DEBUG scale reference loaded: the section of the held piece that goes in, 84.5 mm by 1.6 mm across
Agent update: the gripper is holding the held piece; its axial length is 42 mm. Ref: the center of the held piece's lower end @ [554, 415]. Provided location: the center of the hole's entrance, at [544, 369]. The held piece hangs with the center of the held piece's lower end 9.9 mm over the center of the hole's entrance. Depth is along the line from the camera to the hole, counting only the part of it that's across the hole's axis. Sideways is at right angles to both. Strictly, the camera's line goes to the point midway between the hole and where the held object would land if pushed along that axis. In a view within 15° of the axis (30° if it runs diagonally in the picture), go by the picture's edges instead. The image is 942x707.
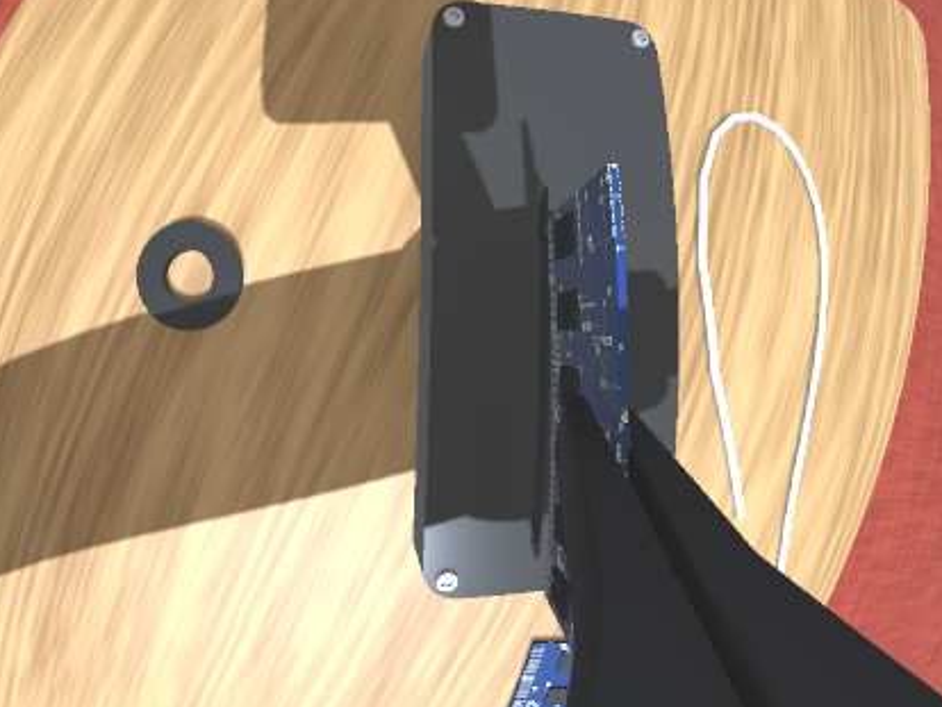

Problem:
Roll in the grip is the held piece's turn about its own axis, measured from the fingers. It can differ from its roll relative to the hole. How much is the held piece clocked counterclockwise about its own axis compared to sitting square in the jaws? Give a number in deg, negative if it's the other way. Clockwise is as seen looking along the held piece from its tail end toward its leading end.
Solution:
0
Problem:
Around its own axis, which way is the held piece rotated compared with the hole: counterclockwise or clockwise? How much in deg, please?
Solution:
1° counterclockwise
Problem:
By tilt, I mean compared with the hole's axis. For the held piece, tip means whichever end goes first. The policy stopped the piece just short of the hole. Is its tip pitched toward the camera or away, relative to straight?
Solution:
Its tip is pitched away from the camera.
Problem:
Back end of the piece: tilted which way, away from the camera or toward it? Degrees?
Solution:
Toward the camera, 7°
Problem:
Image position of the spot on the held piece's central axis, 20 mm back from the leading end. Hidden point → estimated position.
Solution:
[580, 431]
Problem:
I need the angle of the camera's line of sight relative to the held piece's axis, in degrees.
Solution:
16
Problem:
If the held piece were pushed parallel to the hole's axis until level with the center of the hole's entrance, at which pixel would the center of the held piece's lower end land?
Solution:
[539, 408]
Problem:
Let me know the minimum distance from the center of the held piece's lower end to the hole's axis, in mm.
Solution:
9
